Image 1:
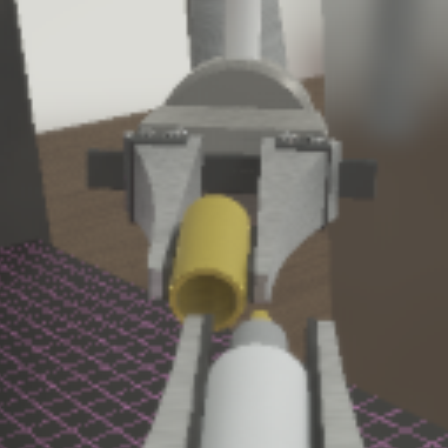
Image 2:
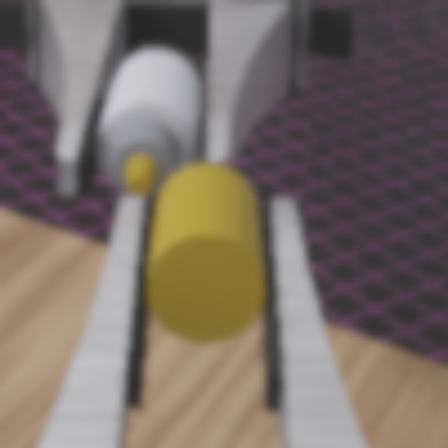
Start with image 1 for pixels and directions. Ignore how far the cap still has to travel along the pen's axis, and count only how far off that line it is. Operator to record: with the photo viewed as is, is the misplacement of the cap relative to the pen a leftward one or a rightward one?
Leftward
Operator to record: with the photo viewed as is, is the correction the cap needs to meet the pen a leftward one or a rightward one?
Rightward
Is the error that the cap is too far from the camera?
Yes
